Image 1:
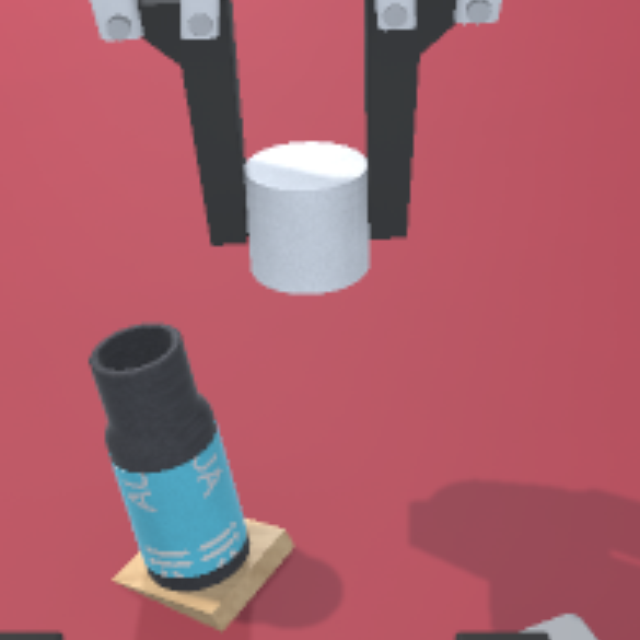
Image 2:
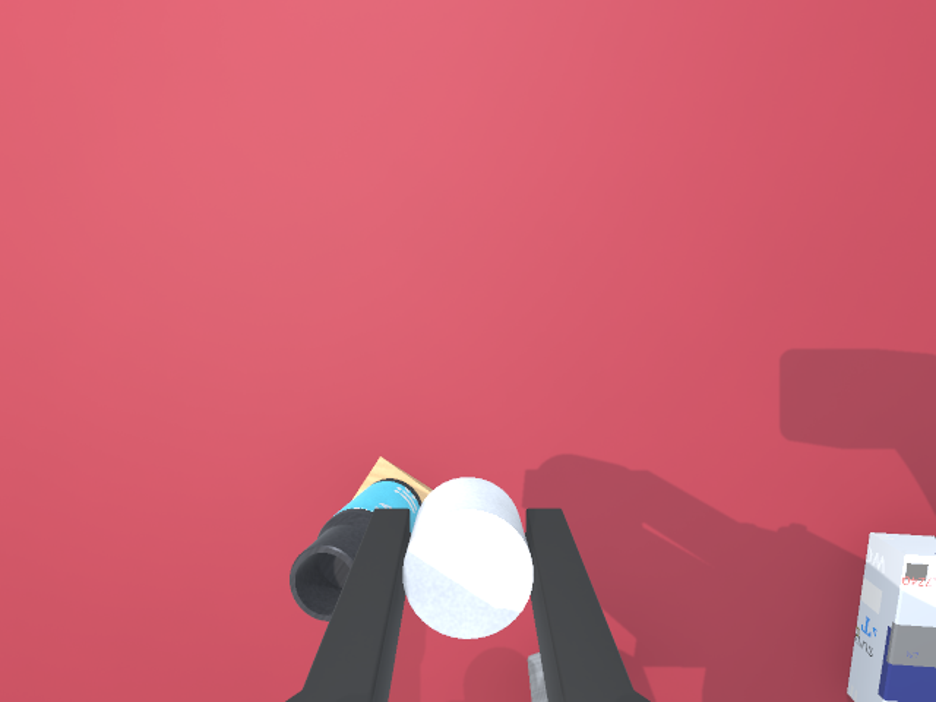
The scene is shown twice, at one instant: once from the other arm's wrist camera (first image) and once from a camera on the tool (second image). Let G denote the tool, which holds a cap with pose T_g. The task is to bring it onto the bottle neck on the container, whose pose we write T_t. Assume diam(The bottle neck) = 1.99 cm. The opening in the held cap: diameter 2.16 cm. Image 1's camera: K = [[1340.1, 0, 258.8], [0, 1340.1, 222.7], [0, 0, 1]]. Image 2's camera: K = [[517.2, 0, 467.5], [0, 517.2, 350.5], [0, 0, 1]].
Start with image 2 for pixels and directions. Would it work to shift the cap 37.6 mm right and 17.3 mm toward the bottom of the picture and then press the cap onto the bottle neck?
Not yet. That move goes the wrong way. Swing the cap's rear end 9.3° left, pivoting on its leading end. Move the cap 37.6 mm left and 17.3 mm toward the bottom of the picture. Then push it straight on.
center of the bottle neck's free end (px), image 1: (135, 347)
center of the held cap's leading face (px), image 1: (310, 266)
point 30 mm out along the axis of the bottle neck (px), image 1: (95, 220)
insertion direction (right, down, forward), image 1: [0.22, 0.88, 0.43]
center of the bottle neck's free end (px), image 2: (324, 584)
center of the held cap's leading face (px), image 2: (468, 529)
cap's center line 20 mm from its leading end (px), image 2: (468, 566)
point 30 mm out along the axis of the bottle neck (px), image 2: (259, 655)
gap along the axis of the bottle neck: 2.2 mm
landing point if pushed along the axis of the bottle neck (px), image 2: (469, 526)
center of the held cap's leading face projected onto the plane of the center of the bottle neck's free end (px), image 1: (312, 275)
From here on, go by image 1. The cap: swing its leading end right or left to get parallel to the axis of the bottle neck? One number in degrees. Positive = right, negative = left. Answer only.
9.3
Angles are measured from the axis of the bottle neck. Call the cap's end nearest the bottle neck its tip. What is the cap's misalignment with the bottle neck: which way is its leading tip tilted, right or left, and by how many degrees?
Left, 9.3 degrees
